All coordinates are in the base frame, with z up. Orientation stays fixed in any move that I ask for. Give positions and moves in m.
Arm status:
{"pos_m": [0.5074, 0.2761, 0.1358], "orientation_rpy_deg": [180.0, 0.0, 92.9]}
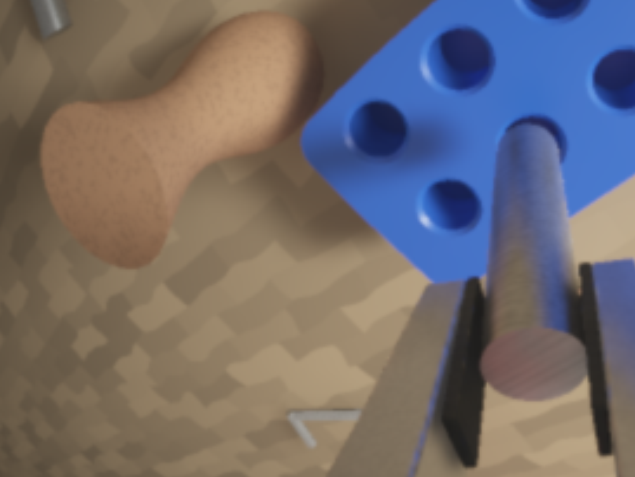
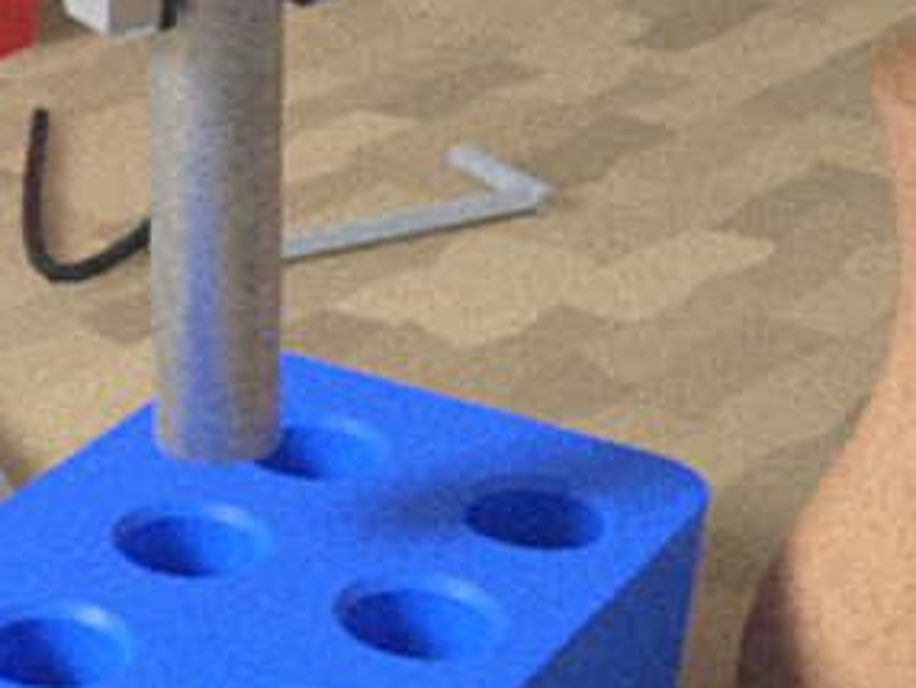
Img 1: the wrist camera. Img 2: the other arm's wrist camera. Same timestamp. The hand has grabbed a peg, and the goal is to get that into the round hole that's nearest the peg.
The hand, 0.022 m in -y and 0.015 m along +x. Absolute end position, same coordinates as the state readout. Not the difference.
[0.5224, 0.2541, 0.1358]
